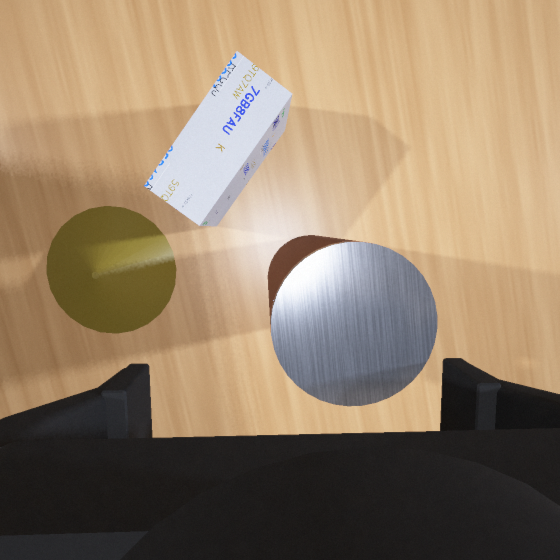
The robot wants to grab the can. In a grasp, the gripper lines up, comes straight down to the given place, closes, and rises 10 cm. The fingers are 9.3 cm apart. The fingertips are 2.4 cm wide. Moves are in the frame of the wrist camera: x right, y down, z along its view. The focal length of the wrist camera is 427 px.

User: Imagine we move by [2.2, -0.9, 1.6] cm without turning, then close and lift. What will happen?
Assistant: It's held firmly, and lifts cleanly.

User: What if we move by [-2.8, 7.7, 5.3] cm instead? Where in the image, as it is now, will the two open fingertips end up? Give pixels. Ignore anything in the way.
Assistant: [124, 542] and [334, 536]

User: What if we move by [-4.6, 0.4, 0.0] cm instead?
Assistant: [7, 416] and [300, 410]

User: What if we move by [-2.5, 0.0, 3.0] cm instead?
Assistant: [110, 381] and [348, 376]

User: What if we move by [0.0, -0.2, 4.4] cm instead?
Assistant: [183, 369] and [401, 365]
